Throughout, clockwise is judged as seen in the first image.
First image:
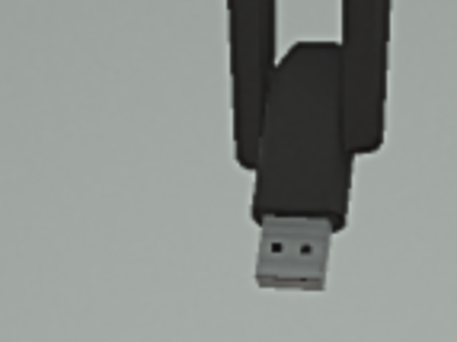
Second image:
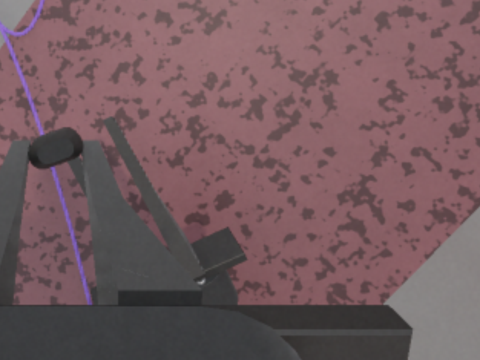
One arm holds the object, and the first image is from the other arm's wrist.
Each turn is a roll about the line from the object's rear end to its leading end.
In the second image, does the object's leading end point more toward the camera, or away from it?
Away
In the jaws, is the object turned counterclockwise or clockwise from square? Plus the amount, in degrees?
Clockwise, 19°
